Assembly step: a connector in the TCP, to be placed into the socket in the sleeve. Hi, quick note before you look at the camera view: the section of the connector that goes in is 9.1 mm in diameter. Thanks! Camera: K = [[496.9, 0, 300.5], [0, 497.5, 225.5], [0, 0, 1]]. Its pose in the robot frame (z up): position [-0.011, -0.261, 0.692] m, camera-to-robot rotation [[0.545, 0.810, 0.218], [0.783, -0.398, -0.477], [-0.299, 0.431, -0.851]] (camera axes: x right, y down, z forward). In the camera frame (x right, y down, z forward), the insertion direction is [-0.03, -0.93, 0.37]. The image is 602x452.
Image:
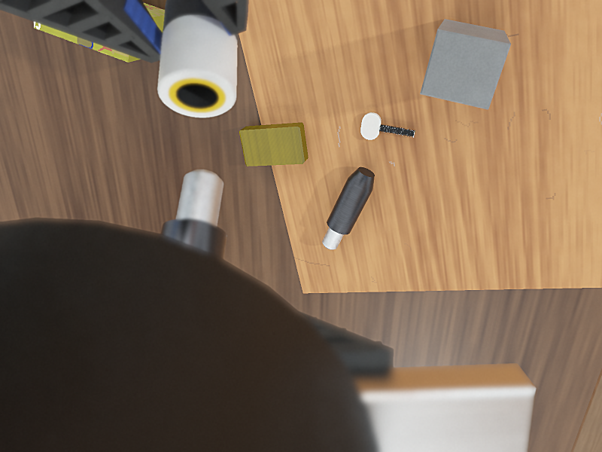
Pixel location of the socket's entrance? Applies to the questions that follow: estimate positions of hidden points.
[197, 96]
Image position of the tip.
[204, 176]
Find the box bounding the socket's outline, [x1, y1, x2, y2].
[175, 82, 218, 108]
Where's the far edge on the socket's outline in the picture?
[197, 108]
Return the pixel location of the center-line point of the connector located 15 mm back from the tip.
[194, 236]
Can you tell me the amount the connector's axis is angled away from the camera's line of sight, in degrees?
64°
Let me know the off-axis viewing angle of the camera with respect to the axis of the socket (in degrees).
54°
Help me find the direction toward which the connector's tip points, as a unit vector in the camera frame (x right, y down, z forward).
[0.08, -0.92, 0.38]
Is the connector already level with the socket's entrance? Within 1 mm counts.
No
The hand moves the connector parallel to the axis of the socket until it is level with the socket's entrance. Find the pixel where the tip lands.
[207, 124]
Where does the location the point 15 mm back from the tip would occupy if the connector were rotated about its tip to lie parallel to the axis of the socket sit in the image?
[202, 236]
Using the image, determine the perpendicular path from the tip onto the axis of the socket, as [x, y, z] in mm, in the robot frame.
[-5.7, 6.3, 7.0]
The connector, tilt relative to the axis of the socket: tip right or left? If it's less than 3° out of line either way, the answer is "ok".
Right
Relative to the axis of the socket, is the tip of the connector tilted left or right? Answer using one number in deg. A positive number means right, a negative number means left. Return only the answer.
+7
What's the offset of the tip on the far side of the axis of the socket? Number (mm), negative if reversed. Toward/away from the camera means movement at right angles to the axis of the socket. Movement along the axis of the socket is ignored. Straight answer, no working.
+11
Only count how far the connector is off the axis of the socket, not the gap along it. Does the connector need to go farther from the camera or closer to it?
Closer to the camera, by 11 mm.
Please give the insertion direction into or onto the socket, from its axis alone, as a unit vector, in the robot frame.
[-0.69, 0.17, -0.71]
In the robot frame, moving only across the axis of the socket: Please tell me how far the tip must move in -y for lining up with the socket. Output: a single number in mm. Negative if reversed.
-6
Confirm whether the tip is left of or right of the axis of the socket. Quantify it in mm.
Right, 3 mm
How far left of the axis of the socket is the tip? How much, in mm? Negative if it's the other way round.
-3
